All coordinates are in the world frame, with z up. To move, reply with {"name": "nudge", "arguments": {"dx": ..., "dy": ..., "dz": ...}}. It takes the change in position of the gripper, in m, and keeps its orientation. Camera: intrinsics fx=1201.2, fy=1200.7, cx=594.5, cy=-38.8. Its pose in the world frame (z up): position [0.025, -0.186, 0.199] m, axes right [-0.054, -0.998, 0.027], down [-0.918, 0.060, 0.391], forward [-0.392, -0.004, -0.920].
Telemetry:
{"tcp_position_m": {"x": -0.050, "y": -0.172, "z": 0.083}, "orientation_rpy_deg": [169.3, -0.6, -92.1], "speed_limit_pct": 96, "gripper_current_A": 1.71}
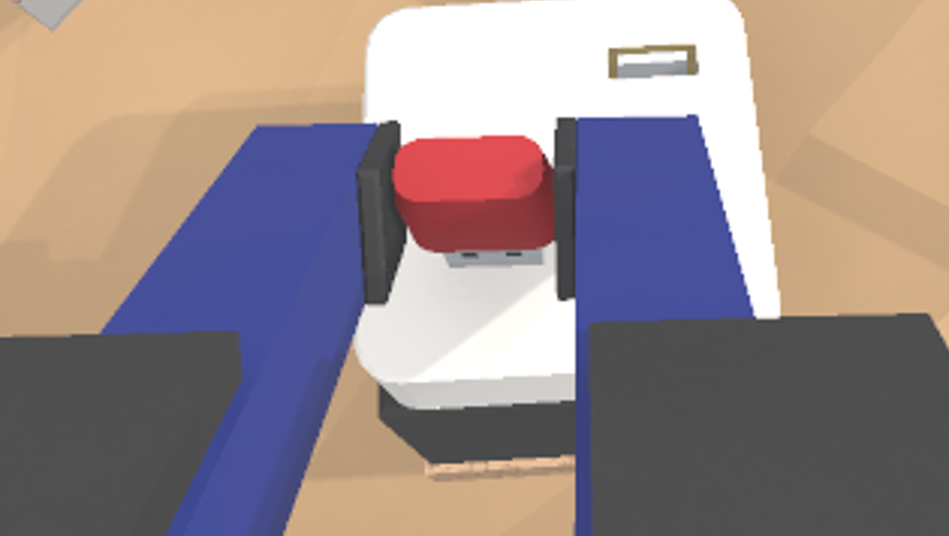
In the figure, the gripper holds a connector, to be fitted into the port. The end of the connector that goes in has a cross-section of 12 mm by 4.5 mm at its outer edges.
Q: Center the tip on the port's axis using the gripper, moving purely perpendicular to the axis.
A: {"name": "nudge", "arguments": {"dx": 0.015, "dy": -0.022, "dz": -0.020}}
